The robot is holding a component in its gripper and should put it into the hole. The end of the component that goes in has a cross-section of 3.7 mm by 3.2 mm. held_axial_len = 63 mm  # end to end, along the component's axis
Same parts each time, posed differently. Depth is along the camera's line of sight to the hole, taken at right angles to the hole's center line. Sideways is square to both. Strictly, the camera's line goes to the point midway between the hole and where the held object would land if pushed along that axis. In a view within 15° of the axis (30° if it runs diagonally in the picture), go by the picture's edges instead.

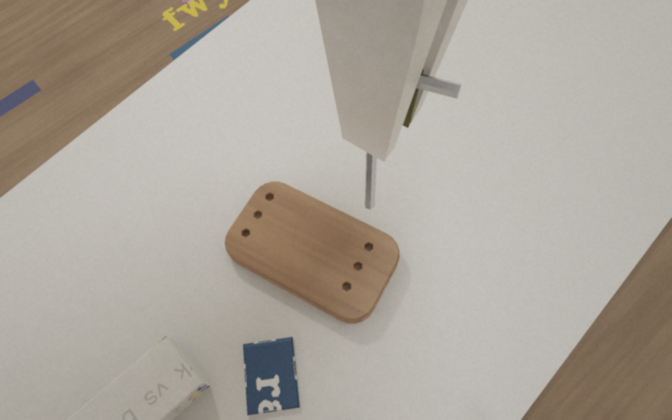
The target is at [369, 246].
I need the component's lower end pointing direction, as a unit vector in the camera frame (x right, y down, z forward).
[0.04, 0.54, 0.84]

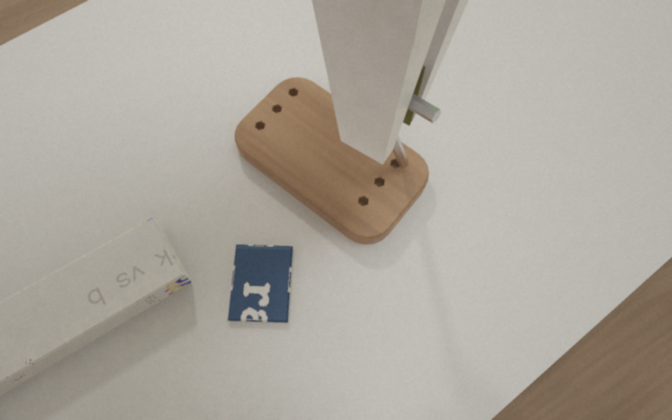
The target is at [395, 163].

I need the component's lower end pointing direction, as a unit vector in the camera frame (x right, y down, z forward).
[0.28, 0.28, 0.92]

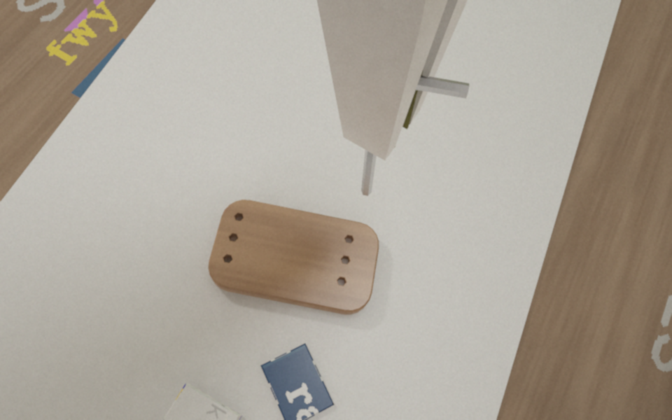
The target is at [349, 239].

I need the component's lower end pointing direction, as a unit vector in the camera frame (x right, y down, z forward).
[0.00, 0.43, 0.90]

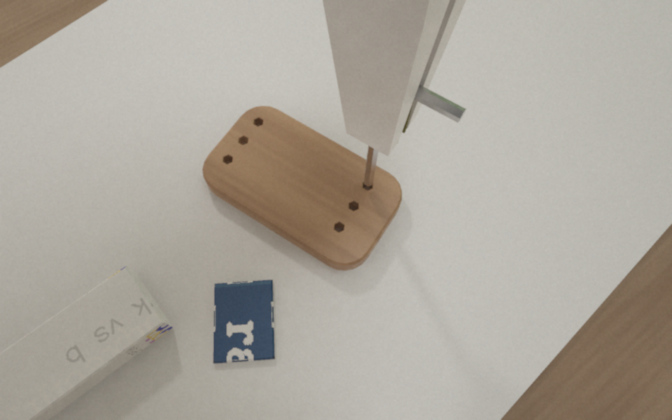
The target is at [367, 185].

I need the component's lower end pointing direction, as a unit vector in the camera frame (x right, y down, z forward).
[0.00, 0.38, 0.93]

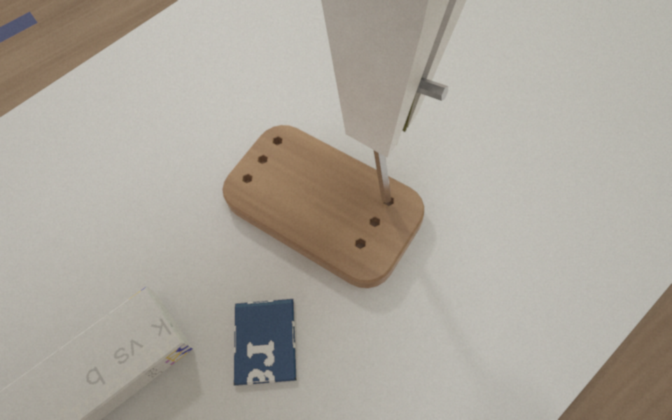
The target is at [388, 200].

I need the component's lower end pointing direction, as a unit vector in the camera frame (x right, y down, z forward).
[0.16, 0.52, 0.84]

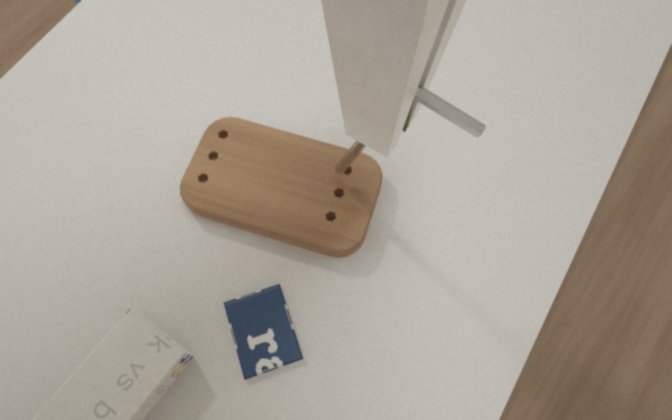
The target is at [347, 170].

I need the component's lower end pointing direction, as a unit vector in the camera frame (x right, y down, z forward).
[-0.27, 0.26, 0.93]

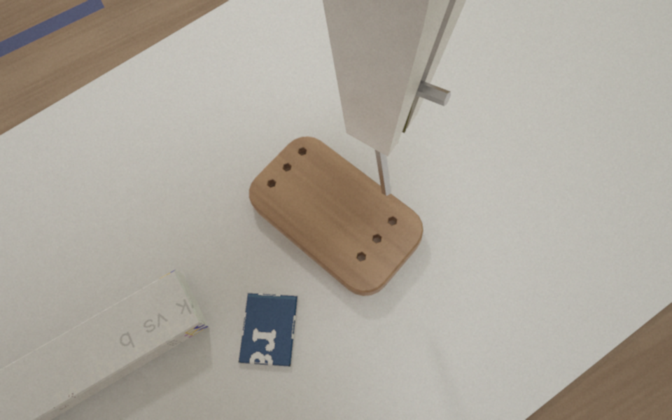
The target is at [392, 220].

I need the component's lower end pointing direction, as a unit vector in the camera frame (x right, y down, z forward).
[0.16, 0.46, 0.87]

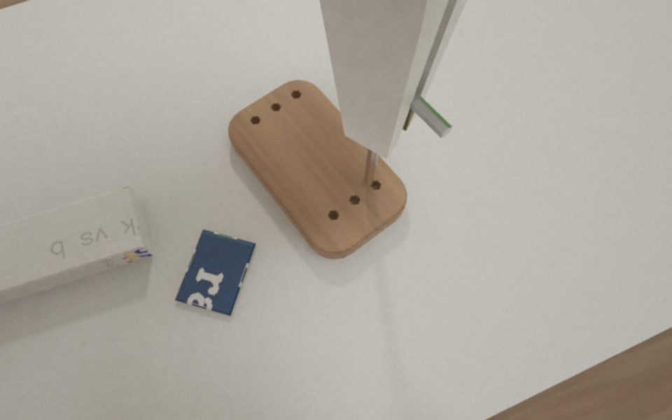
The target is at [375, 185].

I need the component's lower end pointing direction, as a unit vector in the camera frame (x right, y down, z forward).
[-0.01, 0.38, 0.93]
